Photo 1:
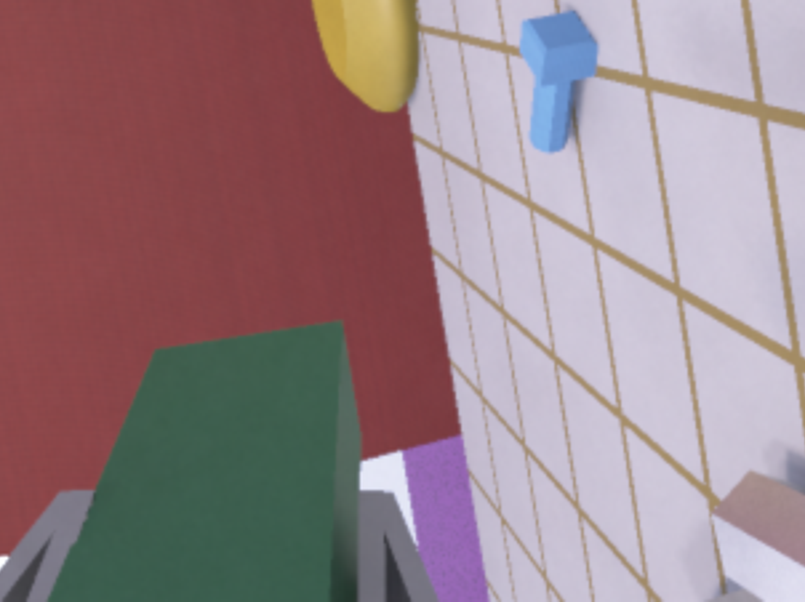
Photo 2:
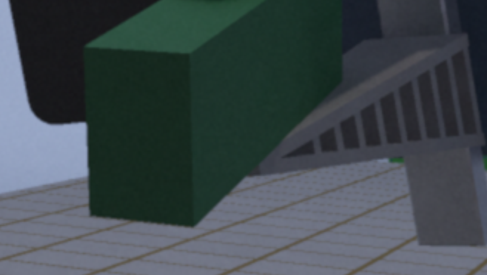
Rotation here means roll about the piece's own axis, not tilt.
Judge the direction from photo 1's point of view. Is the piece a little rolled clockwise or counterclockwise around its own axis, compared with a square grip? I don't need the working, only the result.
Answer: Counterclockwise

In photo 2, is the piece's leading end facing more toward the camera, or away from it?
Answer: Toward
